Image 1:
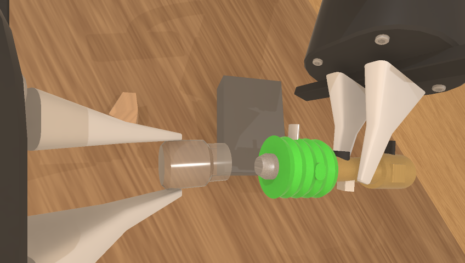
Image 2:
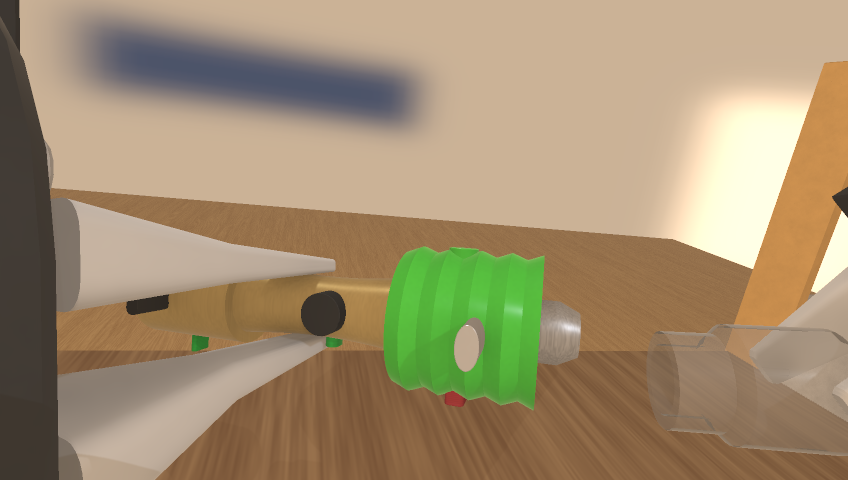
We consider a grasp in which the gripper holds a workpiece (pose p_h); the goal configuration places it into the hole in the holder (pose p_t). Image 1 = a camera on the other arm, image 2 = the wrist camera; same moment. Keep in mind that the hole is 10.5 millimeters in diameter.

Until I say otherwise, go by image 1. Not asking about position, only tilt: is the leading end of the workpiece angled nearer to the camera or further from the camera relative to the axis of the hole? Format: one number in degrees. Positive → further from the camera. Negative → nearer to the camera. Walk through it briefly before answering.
Leading end at (258, 165)
50 mm back along its center line: (354, 169)
If it were straight, that would be at (349, 159)
The difference has a component of 3.7 px nearer to the camera
At about 1.8 px/mm, that's 3.7 / 1.8 = 2.1 mm
Its back end leans asin(2.1 / 50) = 2° that way, so its leading end points further from the camera
Answer: +2
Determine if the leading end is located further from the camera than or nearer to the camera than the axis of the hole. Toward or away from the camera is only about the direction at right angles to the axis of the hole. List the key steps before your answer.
Image 1: leading end at (258, 165), hole at (224, 161)
Image 2: leading end at (578, 335), hole at (661, 379)
Let g be the gap along the axis, d the offset away from image 1's camera, and s the offset downward in image 1
s ≈ 2.4 mm
In image 1 it looks 13.2 mm out along the axis: 0.92 g - 0.38 d + 0.01 s = 13.2
In image 2 it looks -6.0 mm across the axis (down is positive): 0.92 d - 0.4 s = -6.0
Solving: g = 12.1 mm, d = -5.5 mm
Answer: nearer
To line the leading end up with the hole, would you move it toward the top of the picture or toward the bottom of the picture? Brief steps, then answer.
Leading end at (258, 165), hole at (224, 161)
Gap along the axis ≈ 12.0 mm
Pushed straight in, it lands at (230, 167)
Its miss has a component of 6.5 px toward the bottom of the picture
Scale that way ≈ 2.65 px/mm
Offset = 6.5 / 2.65 = 2.5 mm
Answer: up
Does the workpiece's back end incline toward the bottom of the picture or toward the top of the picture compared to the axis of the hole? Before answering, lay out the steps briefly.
Leading end at (258, 165)
50 mm back along its center line: (354, 169)
If it were straight, that would be at (349, 159)
The difference has a component of 10.0 px toward the bottom of the picture
At about 2.16 px/mm, that's 10.0 / 2.16 = 4.6 mm
Its back end leans asin(4.6 / 50) = 5° that way, so its leading end points toward the top of the picture
Answer: down
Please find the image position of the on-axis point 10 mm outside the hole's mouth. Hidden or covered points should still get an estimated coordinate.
(246, 160)
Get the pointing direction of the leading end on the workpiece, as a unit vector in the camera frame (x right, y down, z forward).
[-0.93, -0.09, -0.36]
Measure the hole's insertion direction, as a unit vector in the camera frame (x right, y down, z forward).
[-0.91, 0.00, -0.42]
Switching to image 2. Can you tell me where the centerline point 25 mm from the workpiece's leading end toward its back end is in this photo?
(428, 317)
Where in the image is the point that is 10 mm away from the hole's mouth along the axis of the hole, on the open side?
(592, 374)
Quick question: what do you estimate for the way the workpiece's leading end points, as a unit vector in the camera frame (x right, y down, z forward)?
[0.97, 0.07, -0.25]
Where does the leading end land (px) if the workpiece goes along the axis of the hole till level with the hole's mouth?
(658, 339)
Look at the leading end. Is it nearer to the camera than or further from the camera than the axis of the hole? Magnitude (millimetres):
0.3 mm further
